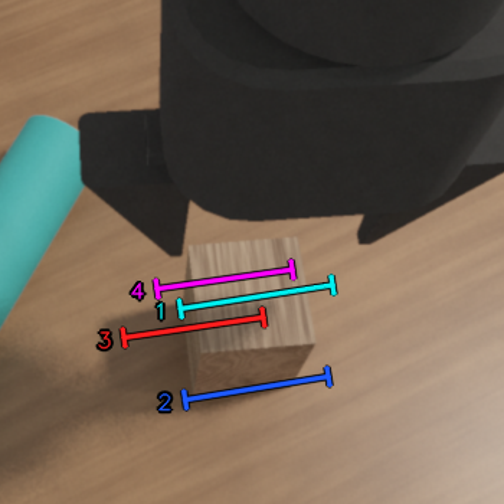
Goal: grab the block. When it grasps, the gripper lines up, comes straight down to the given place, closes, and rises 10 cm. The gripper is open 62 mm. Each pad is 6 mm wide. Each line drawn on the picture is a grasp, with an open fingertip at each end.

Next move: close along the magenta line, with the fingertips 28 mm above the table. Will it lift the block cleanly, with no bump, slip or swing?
Yes
